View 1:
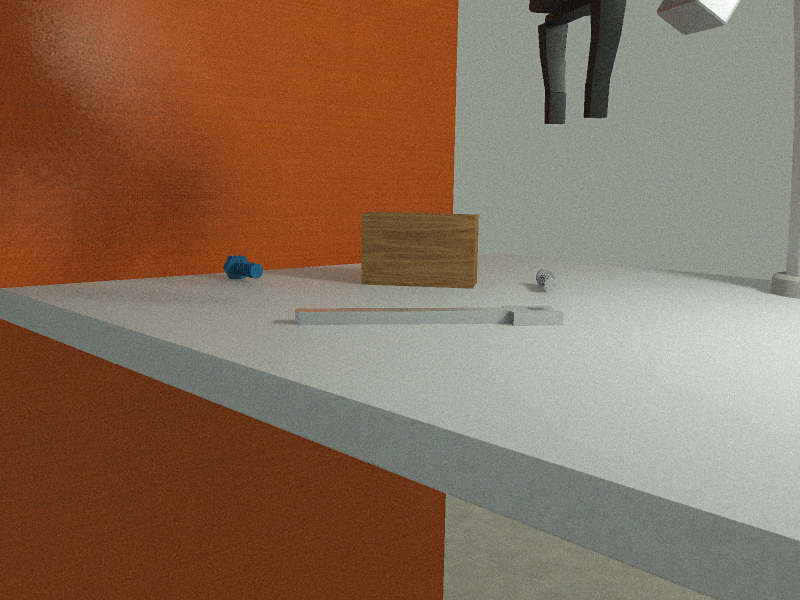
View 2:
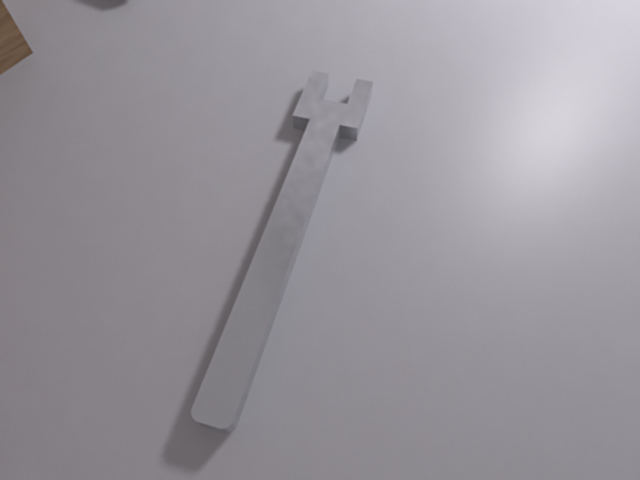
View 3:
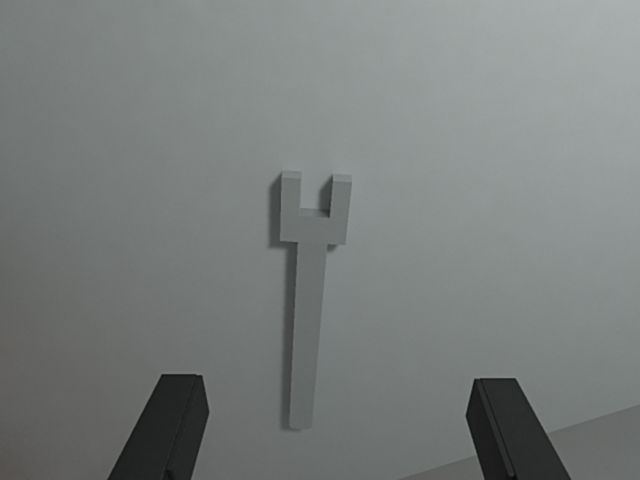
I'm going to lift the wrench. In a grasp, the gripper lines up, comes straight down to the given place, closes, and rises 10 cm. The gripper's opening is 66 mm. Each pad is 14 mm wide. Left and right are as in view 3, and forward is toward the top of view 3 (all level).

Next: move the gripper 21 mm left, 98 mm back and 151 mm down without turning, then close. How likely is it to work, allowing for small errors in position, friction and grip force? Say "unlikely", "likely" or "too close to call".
likely

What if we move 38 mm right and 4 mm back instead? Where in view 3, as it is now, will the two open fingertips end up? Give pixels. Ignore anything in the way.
[354, 407] and [616, 411]

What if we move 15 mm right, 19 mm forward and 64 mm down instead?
[284, 210] and [473, 211]
